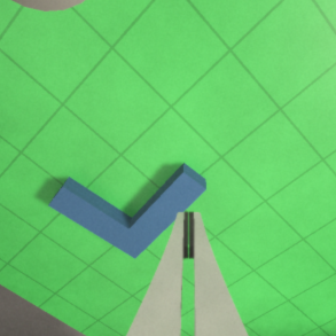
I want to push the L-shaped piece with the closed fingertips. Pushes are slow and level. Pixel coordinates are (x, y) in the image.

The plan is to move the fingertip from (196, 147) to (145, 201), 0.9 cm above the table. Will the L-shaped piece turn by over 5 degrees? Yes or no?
No
